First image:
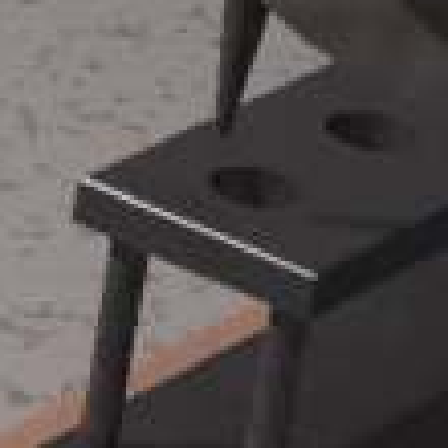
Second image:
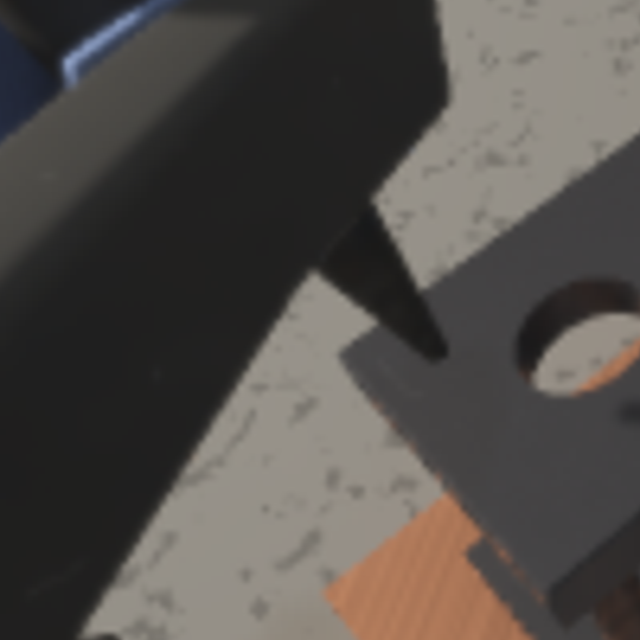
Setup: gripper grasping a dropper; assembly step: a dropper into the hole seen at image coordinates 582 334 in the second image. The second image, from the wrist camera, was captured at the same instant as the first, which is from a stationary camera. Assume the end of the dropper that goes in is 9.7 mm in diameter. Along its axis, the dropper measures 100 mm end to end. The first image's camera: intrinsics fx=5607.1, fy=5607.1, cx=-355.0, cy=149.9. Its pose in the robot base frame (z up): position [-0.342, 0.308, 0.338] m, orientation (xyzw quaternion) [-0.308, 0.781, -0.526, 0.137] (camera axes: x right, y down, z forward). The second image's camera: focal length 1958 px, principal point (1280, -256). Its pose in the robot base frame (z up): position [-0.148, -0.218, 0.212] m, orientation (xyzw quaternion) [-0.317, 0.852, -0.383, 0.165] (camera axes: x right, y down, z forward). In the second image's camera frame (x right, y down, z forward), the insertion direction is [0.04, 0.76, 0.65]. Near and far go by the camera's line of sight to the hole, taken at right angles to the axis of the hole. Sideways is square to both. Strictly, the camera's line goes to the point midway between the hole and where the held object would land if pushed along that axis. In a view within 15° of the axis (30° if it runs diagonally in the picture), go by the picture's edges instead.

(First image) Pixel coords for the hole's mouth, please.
(256, 187)

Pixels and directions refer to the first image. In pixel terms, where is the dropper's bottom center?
(221, 132)

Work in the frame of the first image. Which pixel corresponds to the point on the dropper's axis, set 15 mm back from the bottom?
(242, 26)

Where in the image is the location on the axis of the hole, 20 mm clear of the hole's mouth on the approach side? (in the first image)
(281, 38)

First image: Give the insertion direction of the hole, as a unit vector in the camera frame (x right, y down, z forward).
[-0.11, 0.91, 0.41]

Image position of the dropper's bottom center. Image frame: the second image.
(437, 352)

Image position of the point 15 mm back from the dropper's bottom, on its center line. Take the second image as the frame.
(368, 268)

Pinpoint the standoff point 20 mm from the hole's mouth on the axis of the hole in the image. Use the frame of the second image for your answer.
(518, 200)

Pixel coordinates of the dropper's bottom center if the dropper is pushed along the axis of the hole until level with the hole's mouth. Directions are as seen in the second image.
(476, 419)

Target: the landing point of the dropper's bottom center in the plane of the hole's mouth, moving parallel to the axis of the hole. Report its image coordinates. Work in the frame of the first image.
(208, 211)

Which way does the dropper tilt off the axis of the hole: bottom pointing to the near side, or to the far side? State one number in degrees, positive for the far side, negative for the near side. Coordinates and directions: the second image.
6

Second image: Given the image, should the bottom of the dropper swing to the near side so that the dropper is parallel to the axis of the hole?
yes

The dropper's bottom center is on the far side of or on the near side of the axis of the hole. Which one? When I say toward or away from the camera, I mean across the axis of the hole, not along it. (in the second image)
near side

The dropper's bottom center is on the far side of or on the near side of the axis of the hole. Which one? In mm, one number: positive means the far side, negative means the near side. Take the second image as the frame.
-2.3

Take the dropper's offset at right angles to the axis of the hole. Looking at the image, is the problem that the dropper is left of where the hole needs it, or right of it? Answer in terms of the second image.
It's left of it.

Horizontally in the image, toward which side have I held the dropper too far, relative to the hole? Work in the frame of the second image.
The left.
